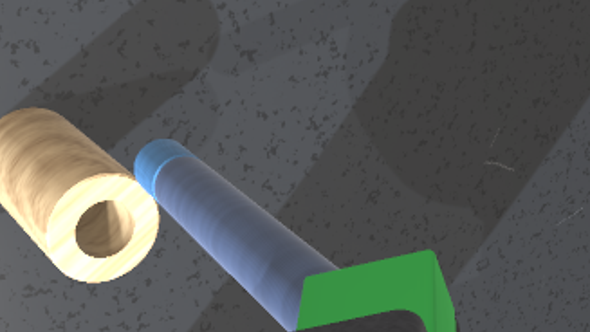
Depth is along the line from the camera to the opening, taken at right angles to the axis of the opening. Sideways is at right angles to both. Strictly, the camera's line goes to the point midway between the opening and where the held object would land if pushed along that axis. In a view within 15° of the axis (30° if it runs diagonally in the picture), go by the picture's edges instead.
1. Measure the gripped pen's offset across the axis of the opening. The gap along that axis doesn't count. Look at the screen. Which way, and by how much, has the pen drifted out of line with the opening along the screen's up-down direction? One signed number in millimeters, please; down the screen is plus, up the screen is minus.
-14.2 mm
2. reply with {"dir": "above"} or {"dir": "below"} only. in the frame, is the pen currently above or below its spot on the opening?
{"dir": "above"}
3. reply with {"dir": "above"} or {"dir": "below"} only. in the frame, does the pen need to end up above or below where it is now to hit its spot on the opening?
{"dir": "below"}
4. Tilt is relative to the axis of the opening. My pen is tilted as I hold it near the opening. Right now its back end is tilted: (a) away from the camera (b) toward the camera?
b
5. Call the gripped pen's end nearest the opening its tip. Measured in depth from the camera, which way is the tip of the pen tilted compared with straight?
Away from the camera
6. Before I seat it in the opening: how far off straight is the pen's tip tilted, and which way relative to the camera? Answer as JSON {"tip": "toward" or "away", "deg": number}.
{"tip": "away", "deg": 9}
